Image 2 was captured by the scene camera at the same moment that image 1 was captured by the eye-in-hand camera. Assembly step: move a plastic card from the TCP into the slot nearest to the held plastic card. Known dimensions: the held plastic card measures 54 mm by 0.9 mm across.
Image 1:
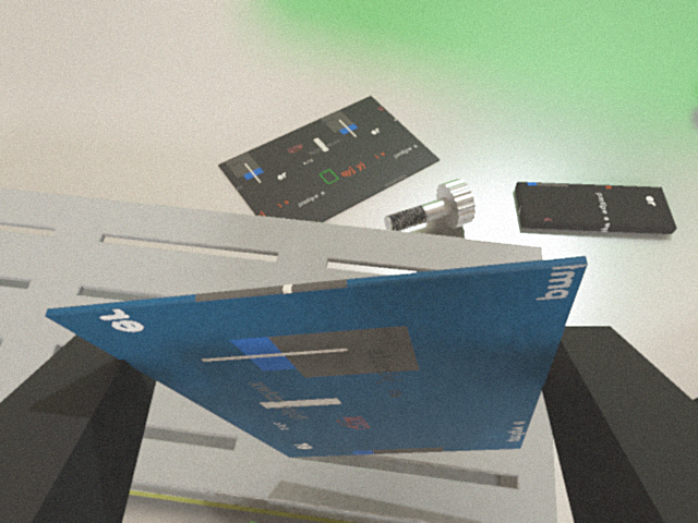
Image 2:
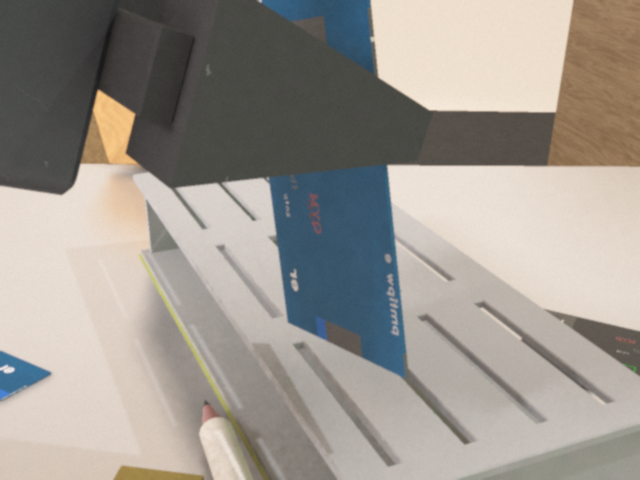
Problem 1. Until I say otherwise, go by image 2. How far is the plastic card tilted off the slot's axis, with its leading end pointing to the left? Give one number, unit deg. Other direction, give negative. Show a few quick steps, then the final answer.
Leading end at (341,347)
50 mm back along its center line: (316,136)
If it were straight, that would be at (339,143)
The difference has a component of 23.3 px to the left
At about 4.59 px/mm, that's 23.3 / 4.59 = 5.1 mm
Its tail end leans asin(5.1 / 50) = 6° that way, so its leading end points to the right
Final answer: -6
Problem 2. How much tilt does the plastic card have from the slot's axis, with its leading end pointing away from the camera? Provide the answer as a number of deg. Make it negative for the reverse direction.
-10
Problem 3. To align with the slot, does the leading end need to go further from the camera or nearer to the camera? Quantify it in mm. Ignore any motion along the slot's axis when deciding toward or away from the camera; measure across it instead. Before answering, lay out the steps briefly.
Leading end at (341,347), slot at (340,395)
Gap along the axis ≈ 11.7 mm
Pushed straight in, it lands at (342,389)
Its miss has a component of 6.0 px further from the camera
Scale that way ≈ 2.32 px/mm
Offset = 6.0 / 2.32 = 2.6 mm
Final answer: nearer, 2.6 mm
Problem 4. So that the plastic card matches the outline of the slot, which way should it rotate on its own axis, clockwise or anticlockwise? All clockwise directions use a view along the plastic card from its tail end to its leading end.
clockwise
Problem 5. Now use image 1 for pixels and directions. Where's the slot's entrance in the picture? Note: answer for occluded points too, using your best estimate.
(404,466)
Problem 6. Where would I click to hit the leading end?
(400,451)
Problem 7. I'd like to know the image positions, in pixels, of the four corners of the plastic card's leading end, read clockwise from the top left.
(295,453), (513,445), (514,449), (295,457)
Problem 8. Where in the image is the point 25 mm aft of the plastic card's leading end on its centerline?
(384,427)
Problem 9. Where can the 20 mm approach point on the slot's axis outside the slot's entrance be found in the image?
(413,452)
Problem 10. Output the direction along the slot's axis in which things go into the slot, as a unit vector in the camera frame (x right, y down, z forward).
[0.00, 0.48, 0.88]
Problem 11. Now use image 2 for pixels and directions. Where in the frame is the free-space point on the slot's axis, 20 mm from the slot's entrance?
(339,321)
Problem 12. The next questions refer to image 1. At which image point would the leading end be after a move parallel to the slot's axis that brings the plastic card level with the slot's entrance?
(396,459)
